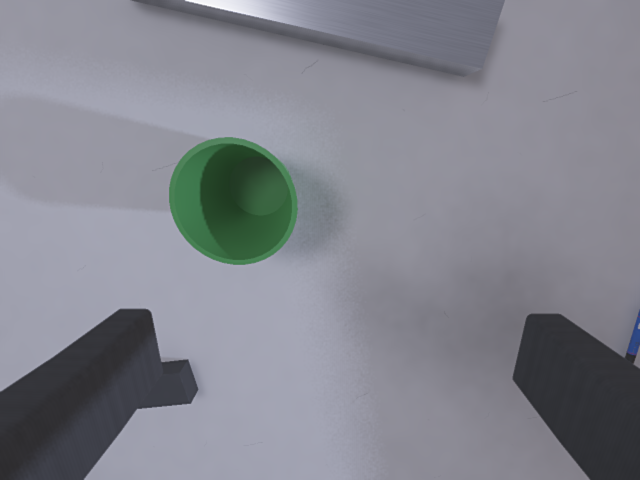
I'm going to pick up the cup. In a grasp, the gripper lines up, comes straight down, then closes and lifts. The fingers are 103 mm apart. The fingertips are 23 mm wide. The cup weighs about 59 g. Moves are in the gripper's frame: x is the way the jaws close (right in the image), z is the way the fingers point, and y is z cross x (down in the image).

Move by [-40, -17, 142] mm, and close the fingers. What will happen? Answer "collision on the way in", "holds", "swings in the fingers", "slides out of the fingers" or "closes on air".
collision on the way in

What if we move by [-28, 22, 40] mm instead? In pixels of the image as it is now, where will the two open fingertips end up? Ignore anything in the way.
[150, 328] and [388, 331]

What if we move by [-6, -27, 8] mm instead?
[135, 246] and [500, 248]

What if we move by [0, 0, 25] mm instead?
[193, 300] and [479, 304]
